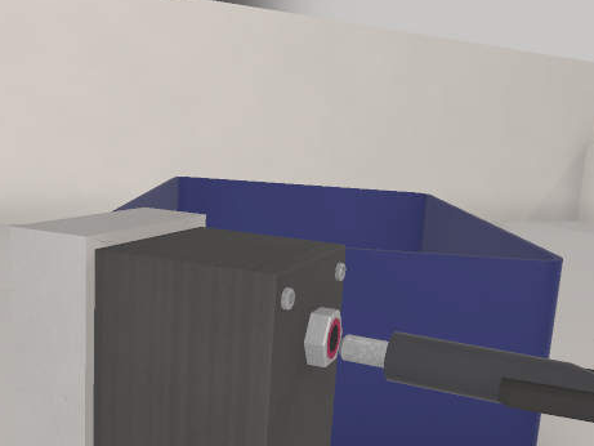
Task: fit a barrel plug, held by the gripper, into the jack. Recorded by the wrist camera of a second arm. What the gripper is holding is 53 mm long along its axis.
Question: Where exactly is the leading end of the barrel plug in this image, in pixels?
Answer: (342, 346)

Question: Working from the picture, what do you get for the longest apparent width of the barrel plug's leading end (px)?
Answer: 18

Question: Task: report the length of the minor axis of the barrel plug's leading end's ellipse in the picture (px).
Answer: 6

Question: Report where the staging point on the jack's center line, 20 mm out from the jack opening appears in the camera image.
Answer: (425, 353)

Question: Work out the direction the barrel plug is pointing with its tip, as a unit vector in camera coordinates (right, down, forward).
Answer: [-0.92, -0.15, 0.37]

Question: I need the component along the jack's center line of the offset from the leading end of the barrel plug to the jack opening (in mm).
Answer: 3.0

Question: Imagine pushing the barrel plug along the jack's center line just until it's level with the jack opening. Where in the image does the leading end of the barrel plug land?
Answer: (328, 344)

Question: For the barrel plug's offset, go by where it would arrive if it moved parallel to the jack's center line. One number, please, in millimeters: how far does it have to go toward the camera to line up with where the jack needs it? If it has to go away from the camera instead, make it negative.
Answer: -3.1 mm

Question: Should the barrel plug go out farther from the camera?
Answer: Yes

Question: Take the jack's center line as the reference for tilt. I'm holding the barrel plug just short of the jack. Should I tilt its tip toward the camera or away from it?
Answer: Toward the camera.

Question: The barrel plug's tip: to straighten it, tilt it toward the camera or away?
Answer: Toward, by 4°.

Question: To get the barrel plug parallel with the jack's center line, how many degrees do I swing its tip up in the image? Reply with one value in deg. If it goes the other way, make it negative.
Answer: -1

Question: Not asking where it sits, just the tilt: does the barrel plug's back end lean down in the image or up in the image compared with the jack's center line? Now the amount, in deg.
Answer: 1° down
